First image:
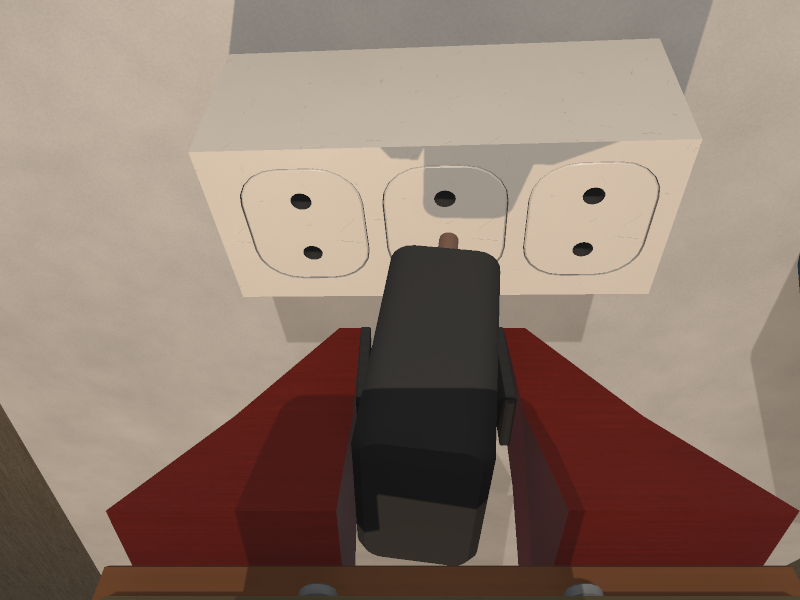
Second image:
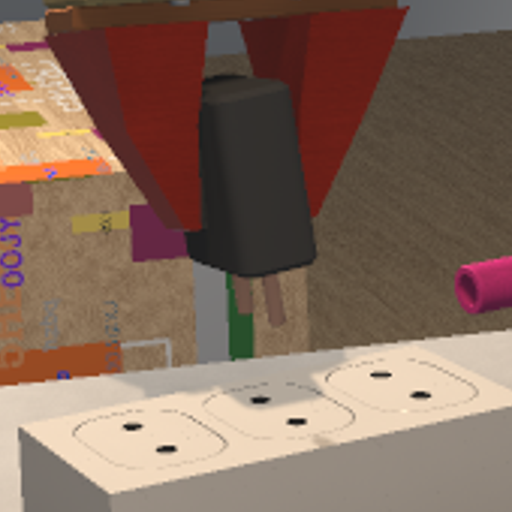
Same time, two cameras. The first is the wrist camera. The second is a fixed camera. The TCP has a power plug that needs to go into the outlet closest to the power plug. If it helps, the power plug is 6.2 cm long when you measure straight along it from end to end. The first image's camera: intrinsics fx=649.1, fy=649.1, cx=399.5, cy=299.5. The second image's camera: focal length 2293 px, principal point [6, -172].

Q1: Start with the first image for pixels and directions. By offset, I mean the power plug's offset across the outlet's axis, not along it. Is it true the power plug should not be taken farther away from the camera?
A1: No

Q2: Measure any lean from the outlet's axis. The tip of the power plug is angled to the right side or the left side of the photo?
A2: It is angled to the right side.

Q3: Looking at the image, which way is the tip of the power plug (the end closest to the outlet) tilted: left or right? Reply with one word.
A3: right

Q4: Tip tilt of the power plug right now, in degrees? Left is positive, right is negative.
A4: -4.4°

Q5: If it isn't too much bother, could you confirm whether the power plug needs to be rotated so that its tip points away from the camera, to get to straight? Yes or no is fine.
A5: No

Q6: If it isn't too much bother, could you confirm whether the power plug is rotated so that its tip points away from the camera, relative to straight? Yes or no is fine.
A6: Yes

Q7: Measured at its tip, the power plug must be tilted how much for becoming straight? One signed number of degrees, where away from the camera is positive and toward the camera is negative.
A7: -6.6°

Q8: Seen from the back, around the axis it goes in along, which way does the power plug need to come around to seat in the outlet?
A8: Counterclockwise

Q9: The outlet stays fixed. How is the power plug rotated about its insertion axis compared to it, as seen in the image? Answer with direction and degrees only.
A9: clockwise 3.8 degrees

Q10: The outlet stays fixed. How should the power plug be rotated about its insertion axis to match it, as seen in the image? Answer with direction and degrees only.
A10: counterclockwise 3.8 degrees
